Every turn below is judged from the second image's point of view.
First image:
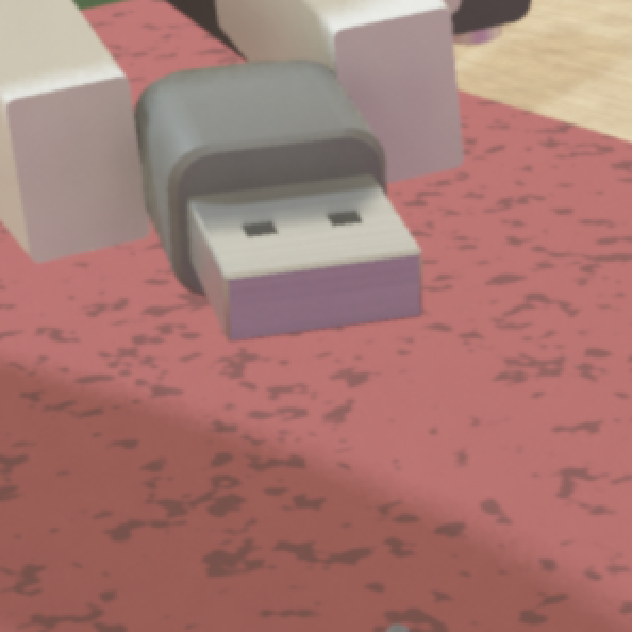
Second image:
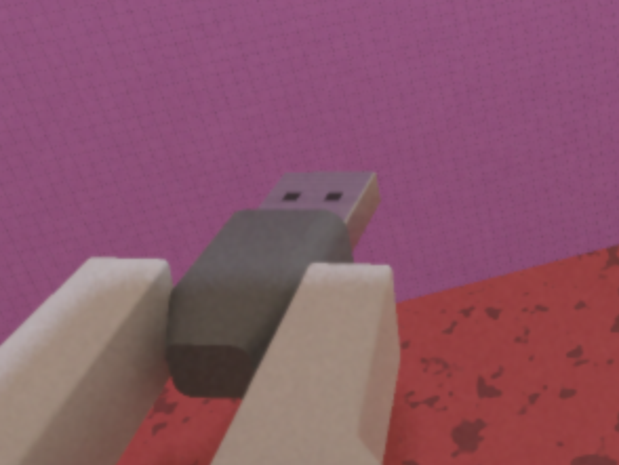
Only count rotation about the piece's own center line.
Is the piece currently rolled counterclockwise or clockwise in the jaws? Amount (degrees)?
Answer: 4° counterclockwise
